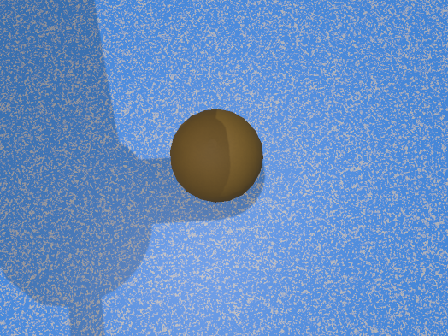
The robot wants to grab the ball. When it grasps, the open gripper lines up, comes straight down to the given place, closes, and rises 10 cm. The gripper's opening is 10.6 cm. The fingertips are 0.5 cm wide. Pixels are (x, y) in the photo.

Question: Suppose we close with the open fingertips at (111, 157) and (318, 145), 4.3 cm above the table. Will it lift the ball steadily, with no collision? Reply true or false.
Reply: false
